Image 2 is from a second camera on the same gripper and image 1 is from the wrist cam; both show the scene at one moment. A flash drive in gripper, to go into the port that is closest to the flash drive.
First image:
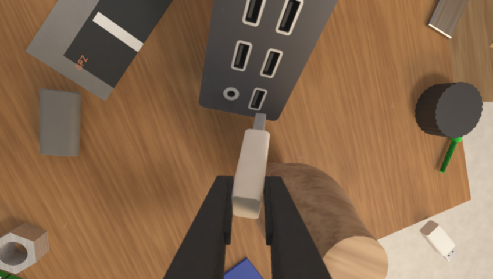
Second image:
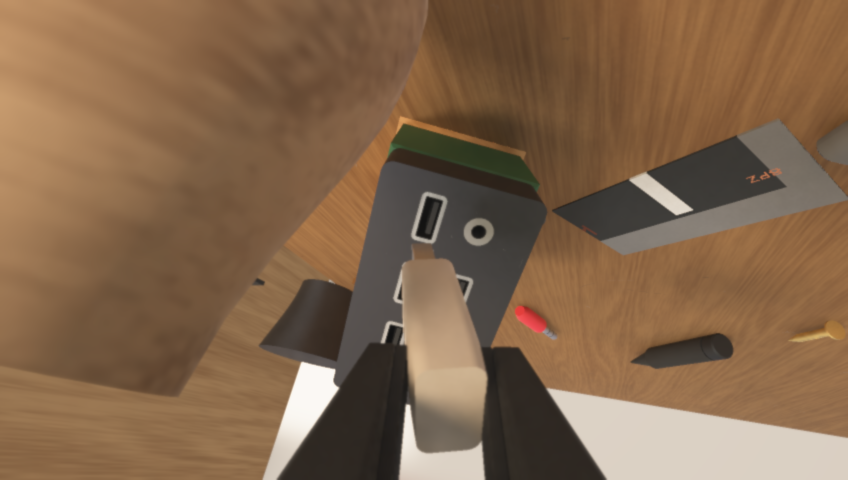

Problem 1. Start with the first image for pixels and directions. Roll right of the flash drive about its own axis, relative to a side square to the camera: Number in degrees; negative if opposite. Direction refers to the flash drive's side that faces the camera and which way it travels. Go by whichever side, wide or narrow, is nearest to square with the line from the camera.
-5
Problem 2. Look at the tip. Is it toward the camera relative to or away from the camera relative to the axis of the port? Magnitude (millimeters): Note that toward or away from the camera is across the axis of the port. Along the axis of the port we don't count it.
toward, 3.4 mm
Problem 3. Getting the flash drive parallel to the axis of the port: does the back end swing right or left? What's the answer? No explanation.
right
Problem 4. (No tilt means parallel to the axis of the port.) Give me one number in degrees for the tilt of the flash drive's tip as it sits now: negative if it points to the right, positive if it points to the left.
-9°
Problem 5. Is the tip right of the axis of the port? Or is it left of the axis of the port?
right
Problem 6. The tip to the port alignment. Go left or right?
left
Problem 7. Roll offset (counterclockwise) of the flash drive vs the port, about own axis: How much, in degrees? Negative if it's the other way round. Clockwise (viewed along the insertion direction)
15
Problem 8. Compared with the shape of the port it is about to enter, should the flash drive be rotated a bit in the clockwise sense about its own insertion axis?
Yes
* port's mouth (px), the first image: x=257, y=99
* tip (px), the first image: x=260, y=122
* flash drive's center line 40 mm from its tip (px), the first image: x=246, y=201
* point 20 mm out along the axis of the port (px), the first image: x=258, y=126
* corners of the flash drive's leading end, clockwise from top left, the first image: x=255, y=112, x=266, y=113, x=264, y=132, x=255, y=131
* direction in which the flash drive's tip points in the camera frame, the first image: [0.16, -0.74, 0.65]
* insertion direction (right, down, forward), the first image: [0.01, -0.74, 0.67]
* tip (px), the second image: x=421, y=266
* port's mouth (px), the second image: x=428, y=218
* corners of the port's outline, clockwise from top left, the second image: x=426, y=195, x=443, y=200, x=431, y=240, x=414, y=236
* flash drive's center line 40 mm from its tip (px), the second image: x=447, y=399
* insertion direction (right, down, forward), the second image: [0.06, -0.41, 0.91]
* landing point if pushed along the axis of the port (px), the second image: x=426, y=230
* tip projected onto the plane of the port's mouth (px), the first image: x=259, y=94
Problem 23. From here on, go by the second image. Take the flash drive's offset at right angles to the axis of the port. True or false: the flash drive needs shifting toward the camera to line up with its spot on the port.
True
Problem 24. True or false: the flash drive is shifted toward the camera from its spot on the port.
False
